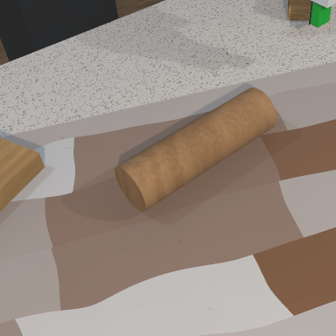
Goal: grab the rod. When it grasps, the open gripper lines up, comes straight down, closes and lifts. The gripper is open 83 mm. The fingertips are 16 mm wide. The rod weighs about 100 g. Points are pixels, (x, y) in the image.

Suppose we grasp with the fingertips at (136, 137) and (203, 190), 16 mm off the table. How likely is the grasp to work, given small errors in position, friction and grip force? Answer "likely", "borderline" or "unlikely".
likely
